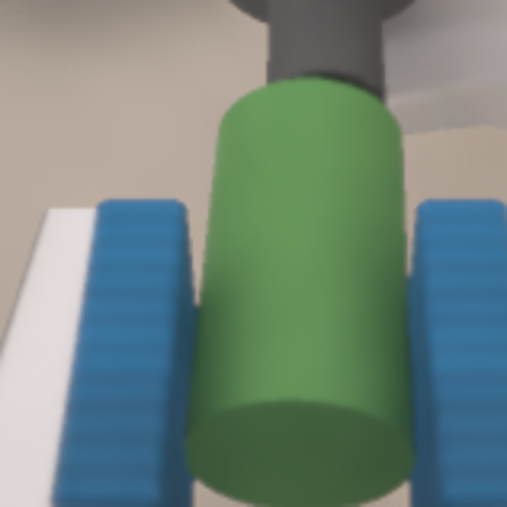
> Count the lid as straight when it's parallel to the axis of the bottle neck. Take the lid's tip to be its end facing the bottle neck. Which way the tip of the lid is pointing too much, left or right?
It points too much to the right.
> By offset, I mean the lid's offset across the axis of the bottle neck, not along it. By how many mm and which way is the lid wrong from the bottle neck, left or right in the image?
2 mm left
